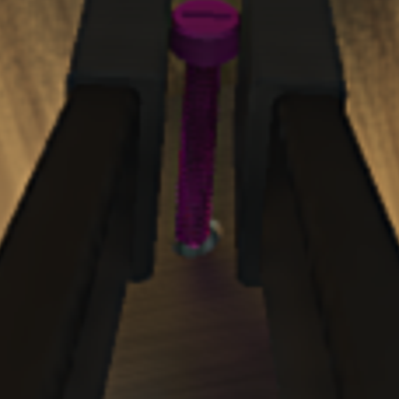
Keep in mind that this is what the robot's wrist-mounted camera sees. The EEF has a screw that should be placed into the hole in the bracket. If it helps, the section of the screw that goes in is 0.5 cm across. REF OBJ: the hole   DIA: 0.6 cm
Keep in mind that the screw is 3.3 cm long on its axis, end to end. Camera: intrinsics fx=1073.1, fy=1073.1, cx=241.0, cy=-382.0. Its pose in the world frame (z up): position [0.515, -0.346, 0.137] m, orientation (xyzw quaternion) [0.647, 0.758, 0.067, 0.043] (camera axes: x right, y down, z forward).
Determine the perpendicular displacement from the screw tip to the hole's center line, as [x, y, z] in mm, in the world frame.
[0.0, 0.0, -2.4]

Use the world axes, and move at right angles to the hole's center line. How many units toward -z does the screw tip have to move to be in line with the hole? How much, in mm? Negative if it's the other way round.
+2

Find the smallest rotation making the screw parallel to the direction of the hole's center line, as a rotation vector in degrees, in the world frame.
[1, -2, 15]

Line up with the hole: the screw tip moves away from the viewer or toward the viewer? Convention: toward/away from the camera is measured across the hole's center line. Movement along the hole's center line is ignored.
Away

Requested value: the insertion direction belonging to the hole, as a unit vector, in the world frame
[0.94, 0.34, 0.00]

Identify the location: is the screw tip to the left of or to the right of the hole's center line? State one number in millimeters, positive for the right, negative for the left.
0

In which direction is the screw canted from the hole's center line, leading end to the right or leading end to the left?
Left

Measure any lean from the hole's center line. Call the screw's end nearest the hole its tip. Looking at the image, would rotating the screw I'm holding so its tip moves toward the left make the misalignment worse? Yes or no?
Yes

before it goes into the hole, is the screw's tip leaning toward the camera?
no

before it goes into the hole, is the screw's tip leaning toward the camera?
no

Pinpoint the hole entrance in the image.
[196, 236]

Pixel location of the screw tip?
[192, 233]

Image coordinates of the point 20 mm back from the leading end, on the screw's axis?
[200, 102]

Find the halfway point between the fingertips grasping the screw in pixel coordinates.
[204, 43]

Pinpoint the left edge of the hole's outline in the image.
[175, 243]

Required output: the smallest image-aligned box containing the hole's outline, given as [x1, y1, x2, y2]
[175, 220, 217, 252]

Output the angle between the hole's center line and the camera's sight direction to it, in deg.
52.1°

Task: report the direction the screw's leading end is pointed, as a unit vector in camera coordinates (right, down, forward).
[-0.07, 0.98, 0.18]

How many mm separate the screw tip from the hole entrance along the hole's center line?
2 mm

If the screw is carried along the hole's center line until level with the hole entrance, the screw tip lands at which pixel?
[195, 249]

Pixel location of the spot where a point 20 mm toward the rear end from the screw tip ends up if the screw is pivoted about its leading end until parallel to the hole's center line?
[162, 102]

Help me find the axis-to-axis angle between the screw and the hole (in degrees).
14.7°
